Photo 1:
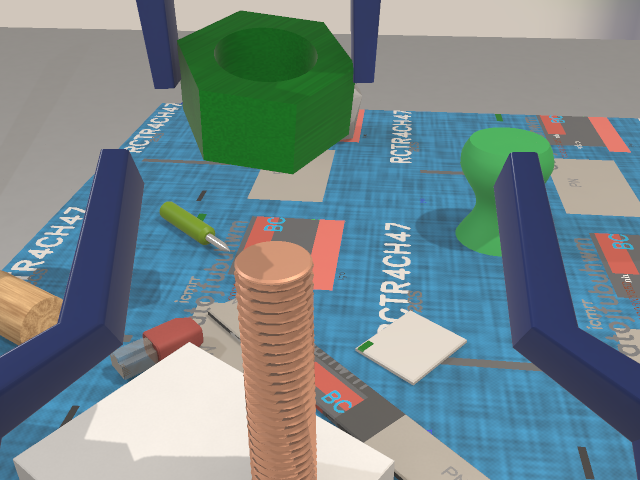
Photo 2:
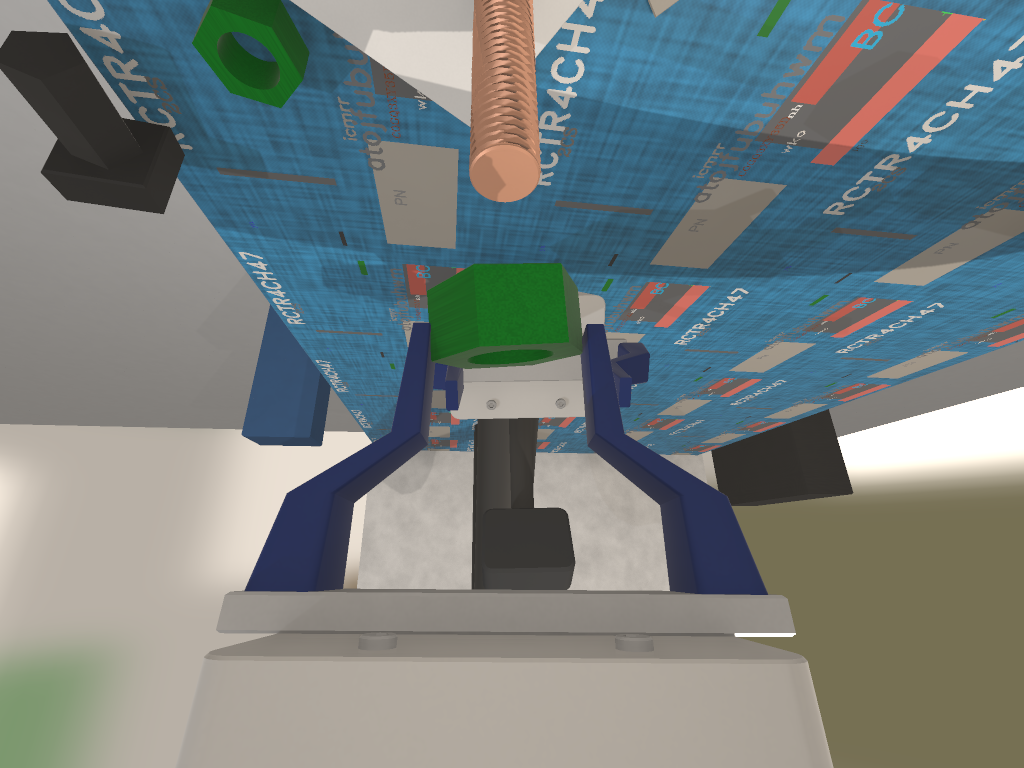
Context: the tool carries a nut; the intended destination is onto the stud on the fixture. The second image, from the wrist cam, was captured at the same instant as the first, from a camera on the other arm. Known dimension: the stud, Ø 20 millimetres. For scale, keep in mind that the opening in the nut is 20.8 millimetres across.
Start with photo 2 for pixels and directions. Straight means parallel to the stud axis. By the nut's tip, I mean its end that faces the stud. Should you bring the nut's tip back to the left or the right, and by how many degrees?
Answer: The right, 4°

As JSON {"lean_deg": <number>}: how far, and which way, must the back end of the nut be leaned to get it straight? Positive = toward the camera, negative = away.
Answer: {"lean_deg": 15}
